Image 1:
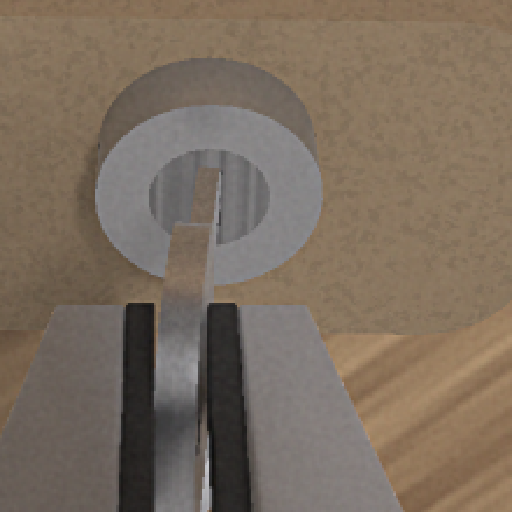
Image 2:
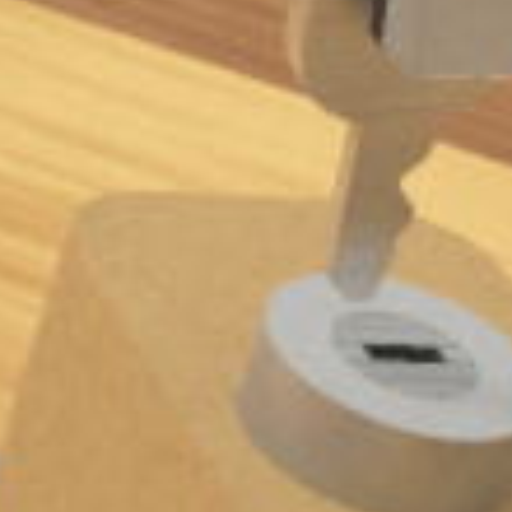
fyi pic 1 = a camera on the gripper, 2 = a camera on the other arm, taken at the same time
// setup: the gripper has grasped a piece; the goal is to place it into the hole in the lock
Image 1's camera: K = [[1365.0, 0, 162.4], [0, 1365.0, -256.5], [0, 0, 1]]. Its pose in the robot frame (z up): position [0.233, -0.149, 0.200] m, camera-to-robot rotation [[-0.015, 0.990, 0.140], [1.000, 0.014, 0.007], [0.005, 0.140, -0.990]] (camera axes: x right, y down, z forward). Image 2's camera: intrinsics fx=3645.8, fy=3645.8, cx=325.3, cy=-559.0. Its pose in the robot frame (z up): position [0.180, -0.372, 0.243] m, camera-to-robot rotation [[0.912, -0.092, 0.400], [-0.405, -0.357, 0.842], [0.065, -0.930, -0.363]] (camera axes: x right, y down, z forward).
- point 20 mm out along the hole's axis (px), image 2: [476, 147]

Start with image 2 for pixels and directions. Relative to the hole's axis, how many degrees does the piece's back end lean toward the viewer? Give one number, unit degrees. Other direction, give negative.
11.1

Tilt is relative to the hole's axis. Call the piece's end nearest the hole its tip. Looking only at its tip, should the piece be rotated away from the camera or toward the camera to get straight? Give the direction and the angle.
Toward the camera, 11.1°
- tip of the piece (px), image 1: [210, 184]

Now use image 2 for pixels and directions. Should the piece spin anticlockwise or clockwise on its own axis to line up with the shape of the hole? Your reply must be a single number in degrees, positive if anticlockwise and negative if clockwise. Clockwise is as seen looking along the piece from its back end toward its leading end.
-0.9
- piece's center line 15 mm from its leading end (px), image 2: [388, 148]
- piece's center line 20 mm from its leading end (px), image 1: [195, 301]
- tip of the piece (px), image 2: [356, 293]

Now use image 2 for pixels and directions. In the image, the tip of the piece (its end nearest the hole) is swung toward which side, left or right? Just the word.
right

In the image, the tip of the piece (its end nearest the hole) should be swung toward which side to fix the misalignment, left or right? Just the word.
left
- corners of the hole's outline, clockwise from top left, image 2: [359, 344], [436, 346], [449, 363], [372, 361]
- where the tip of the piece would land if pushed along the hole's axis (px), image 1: [208, 147]

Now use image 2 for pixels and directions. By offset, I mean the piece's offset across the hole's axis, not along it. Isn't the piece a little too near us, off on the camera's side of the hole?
Yes
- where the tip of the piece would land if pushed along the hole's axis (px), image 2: [335, 353]
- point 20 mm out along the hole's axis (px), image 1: [215, 342]
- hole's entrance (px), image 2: [404, 354]
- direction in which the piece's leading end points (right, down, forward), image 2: [-0.17, 0.89, 0.42]
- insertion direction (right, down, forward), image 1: [0.00, -0.39, 0.92]
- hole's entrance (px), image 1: [209, 198]

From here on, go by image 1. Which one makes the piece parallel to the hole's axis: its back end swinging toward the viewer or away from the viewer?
away
